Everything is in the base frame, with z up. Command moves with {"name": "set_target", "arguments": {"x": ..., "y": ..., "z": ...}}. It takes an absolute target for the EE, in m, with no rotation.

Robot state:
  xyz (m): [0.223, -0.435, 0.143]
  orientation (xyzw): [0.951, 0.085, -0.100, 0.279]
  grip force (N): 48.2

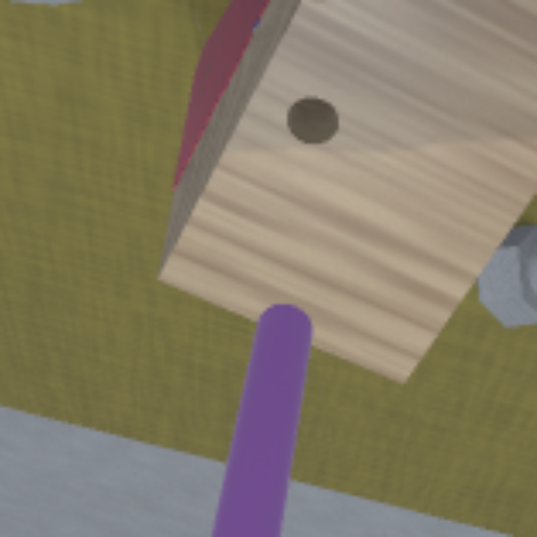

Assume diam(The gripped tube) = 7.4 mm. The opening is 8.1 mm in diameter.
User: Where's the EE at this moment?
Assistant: [0.223, -0.435, 0.143]
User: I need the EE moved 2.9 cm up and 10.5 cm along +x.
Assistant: {"name": "set_target", "arguments": {"x": 0.328, "y": -0.435, "z": 0.172}}
